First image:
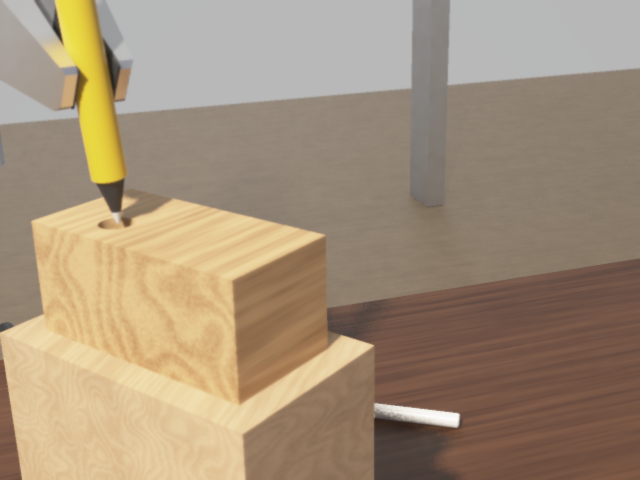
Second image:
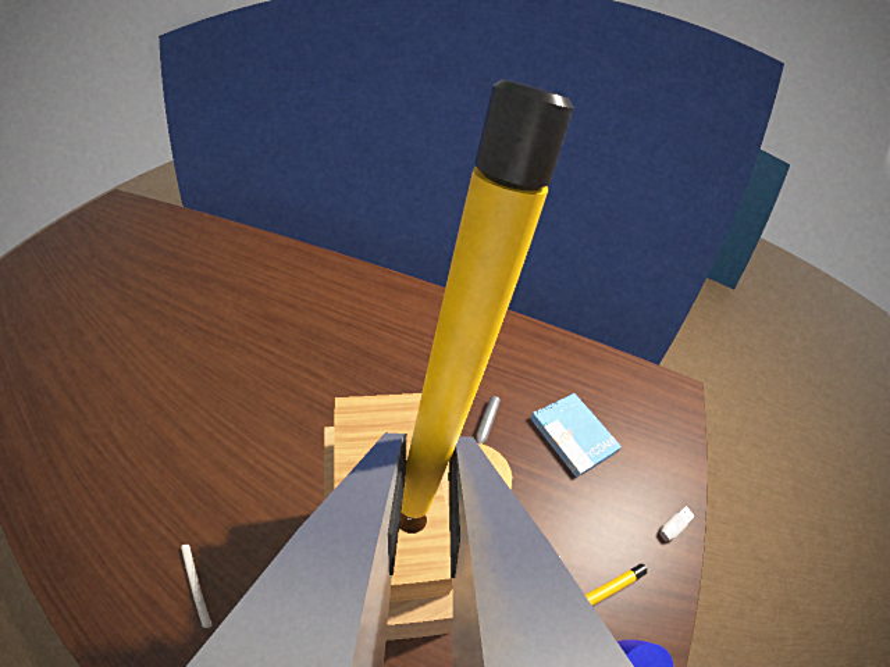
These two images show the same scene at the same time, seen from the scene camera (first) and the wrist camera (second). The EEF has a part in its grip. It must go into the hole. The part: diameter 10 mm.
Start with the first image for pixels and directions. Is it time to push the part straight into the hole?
Not yet. Swing the part's top 4.8° to the right and 2.5° away from the viewer, pivoting on its leading end. Move the part 0.0007 m to the left. Then push it straight in.
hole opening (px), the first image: x=116, y=223
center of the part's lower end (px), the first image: x=118, y=222
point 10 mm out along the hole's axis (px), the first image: x=112, y=189
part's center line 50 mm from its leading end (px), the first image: x=84, y=47
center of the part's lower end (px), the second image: x=409, y=518
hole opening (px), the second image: x=411, y=519
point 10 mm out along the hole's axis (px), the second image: x=411, y=508
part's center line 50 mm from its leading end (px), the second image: x=433, y=442
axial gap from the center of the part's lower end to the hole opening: 0.0002 m
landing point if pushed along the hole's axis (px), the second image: x=409, y=518
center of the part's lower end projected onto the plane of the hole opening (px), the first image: x=118, y=223
